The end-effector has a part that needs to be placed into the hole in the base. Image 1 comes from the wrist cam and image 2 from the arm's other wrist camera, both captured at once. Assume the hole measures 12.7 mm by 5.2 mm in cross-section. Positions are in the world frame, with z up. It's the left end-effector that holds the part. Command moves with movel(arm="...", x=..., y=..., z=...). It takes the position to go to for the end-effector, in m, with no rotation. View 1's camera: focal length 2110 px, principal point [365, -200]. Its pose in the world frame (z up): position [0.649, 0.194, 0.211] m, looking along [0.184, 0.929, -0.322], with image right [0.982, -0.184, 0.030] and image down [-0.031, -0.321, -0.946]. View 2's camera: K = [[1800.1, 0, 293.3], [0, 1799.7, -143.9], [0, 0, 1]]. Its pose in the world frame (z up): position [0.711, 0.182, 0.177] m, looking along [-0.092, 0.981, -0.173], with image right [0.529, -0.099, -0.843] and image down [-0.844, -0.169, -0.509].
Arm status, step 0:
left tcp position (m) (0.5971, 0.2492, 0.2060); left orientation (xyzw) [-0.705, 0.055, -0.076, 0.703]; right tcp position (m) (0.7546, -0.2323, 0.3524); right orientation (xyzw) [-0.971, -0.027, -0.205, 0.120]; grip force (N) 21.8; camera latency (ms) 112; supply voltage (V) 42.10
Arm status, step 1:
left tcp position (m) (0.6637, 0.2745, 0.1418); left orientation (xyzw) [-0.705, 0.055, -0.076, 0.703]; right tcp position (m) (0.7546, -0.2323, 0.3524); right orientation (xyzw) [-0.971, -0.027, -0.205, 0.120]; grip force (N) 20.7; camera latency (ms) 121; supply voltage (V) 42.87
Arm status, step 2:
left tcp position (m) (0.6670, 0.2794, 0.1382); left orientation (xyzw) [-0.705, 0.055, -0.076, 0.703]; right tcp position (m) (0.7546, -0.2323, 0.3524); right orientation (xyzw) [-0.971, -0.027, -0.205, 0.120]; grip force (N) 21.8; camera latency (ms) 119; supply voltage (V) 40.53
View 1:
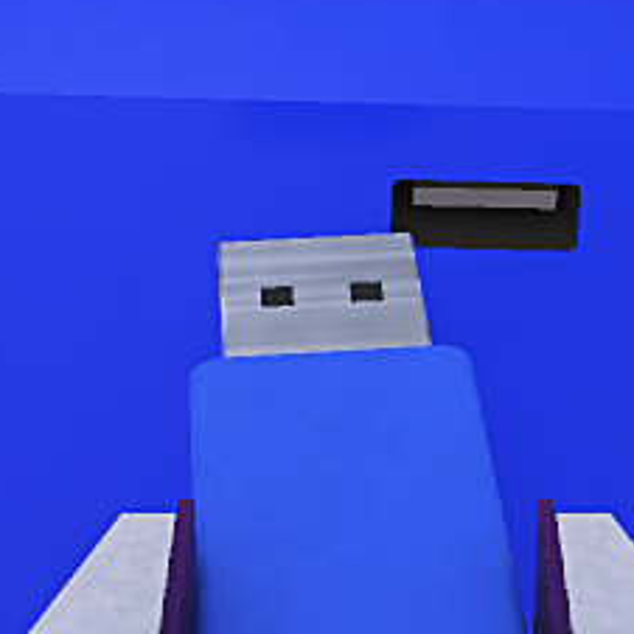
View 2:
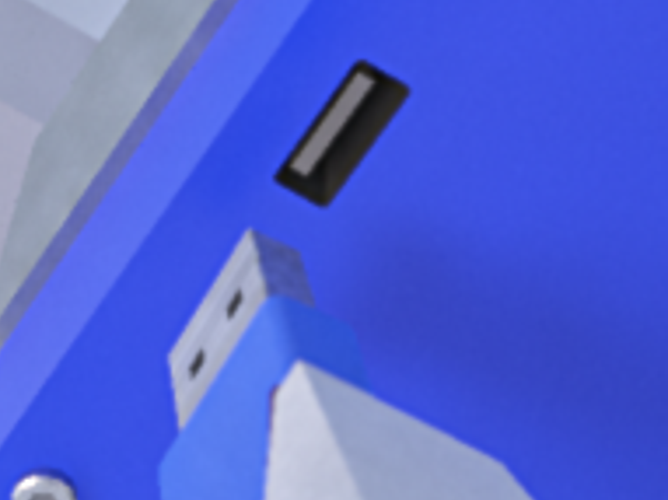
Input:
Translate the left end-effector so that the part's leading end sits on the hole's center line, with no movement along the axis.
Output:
movel(arm="left", x=0.6780, y=0.2773, z=0.1358)
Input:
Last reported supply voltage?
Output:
40.53 V
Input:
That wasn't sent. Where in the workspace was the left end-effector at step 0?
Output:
(0.5971, 0.2492, 0.2060)
